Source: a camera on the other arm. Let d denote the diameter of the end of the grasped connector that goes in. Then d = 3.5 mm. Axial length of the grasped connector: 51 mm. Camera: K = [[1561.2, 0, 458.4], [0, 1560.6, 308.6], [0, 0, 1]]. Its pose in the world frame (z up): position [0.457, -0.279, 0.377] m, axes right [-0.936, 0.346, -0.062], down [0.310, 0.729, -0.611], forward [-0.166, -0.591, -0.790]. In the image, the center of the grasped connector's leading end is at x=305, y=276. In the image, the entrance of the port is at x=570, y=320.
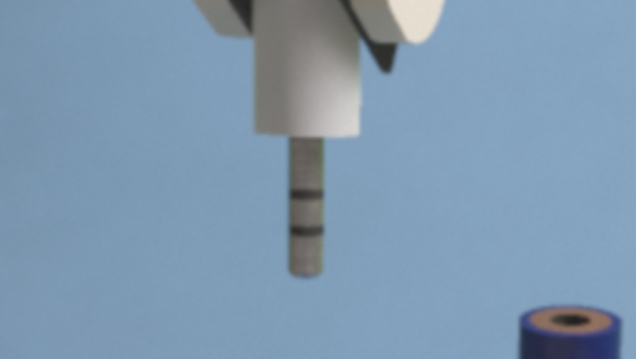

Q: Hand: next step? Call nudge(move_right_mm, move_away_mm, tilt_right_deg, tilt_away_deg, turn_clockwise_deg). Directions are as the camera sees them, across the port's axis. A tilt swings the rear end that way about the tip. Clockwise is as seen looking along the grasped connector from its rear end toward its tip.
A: nudge(24.9, -12.9, -1, -7, 0)

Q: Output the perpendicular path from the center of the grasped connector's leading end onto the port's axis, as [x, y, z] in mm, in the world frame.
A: [-20.3, 18.6, 5.4]

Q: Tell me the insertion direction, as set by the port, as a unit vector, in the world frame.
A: [0.25, 0.52, -0.82]

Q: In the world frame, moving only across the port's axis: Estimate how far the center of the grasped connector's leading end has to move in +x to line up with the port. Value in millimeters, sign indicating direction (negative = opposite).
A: -20
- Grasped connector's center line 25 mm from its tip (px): x=307, y=16
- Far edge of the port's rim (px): x=568, y=314
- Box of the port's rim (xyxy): [549, 314, 591, 327]

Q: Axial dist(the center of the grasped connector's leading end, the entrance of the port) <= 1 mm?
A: Yes
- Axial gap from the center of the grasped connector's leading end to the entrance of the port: 0 mm
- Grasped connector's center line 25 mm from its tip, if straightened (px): x=299, y=18
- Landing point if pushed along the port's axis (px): x=305, y=279
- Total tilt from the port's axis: 7°
